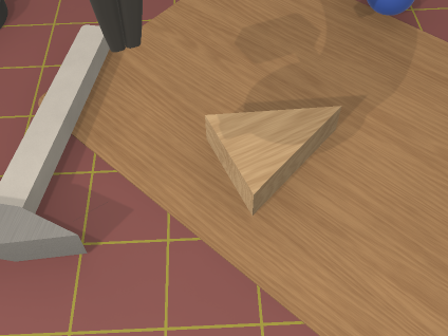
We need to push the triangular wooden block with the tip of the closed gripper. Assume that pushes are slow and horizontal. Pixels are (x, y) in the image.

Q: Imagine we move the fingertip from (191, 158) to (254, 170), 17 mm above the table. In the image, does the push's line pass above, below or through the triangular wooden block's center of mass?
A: Below it

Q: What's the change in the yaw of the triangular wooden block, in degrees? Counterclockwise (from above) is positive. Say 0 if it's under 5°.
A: 20
